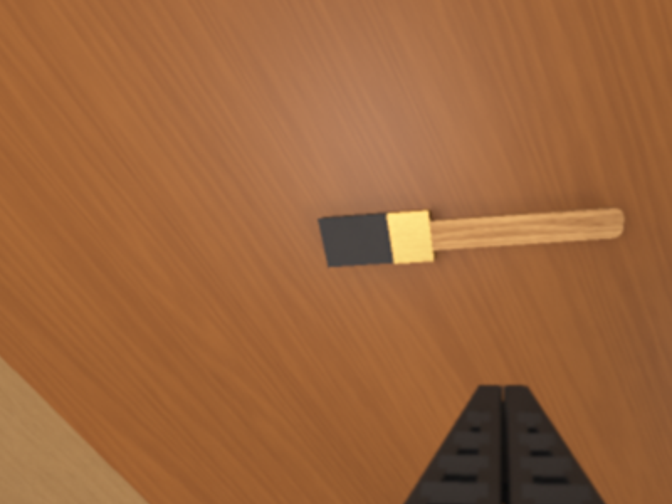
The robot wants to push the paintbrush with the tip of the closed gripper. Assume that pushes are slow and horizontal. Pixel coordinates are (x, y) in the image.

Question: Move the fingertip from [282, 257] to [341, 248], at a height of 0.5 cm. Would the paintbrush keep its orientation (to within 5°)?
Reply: Yes
